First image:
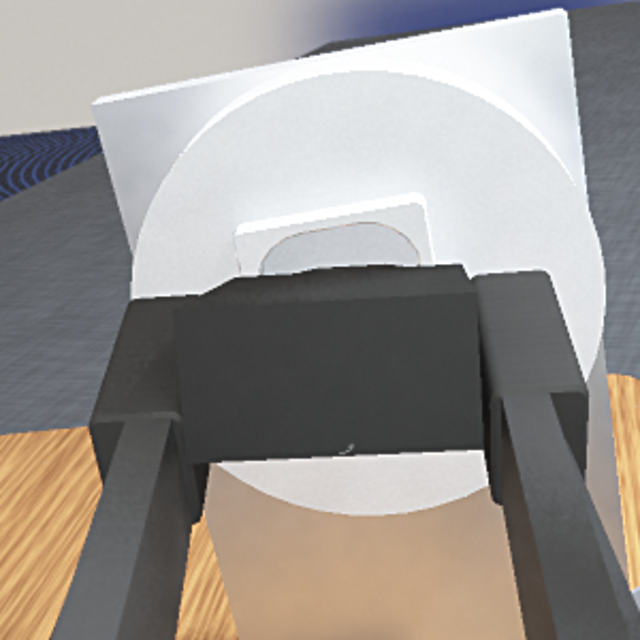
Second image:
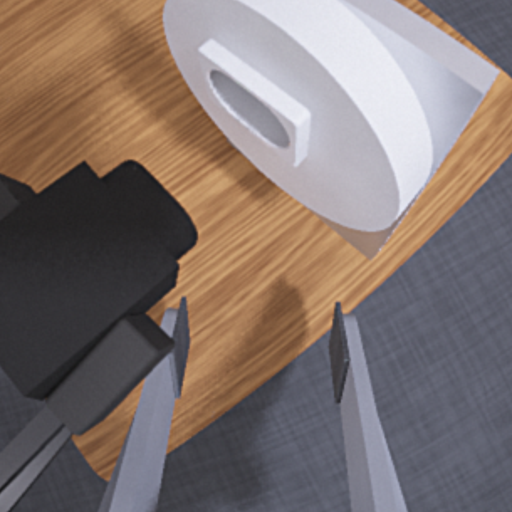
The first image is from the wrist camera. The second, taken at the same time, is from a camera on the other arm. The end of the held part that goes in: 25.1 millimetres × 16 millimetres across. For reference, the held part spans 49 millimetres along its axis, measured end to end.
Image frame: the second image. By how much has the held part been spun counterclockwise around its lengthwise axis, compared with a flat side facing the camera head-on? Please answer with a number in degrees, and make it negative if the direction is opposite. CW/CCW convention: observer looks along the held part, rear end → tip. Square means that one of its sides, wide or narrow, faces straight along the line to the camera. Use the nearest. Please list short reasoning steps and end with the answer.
Across its tip, its midline runs from (128, 165) to (197, 238)
Square to the camera, that would run from (129, 159) to (194, 242)
So it's rolled about 19° counterclockwise
So: 19

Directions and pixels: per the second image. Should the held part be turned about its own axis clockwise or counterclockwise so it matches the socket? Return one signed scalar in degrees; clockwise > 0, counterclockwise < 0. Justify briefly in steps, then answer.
Across its tip, its midline runs from (128, 165) to (197, 238)
Matched to the socket, that would run from (128, 168) to (198, 235)
So it's rolled about 6° clockwise
So: -6

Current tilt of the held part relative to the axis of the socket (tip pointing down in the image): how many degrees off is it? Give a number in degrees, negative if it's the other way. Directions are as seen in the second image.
6

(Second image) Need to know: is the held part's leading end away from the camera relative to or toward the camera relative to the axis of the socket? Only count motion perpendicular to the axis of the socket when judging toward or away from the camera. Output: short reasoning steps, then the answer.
The second image: tip at (161, 201), socket at (247, 110)
The first image: tip at (355, 321), socket at (340, 282)
Let g be the gap along the axis, d the offset away from the second image's camera, and s the offset downward in the second image
s ≈ 1.7 mm
In the second image it looks 27.7 mm out along the axis: 0.94 g + 0.33 d = 27.7
In the first image it looks 5.3 mm out along the axis: 0.34 g + 0.93 d + 0.14 s = 5.3
Solving: g = 31.6 mm, d = -6.1 mm
So: Toward

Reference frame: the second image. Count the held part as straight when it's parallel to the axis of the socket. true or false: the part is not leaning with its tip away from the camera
false

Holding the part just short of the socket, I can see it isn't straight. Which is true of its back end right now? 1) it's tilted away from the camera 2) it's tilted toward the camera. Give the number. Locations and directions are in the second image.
2

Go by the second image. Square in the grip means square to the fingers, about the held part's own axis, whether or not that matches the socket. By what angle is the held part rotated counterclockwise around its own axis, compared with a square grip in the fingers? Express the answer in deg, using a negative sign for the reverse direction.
0
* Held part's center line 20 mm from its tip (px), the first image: (346, 340)
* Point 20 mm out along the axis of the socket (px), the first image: (336, 326)
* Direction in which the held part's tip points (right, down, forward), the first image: [0.07, -0.16, 0.99]
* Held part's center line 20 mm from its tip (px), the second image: (91, 255)
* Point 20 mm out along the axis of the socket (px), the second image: (189, 164)
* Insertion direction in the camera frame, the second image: [0.68, -0.66, 0.32]
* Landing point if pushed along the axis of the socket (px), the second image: (257, 109)
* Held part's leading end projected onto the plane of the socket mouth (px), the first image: (358, 252)

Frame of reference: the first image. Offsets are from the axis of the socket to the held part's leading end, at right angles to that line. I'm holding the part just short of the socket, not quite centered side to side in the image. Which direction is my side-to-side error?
Rightward.

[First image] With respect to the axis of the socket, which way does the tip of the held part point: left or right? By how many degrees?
3 degrees right

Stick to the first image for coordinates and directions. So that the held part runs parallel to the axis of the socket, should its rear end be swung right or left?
Right
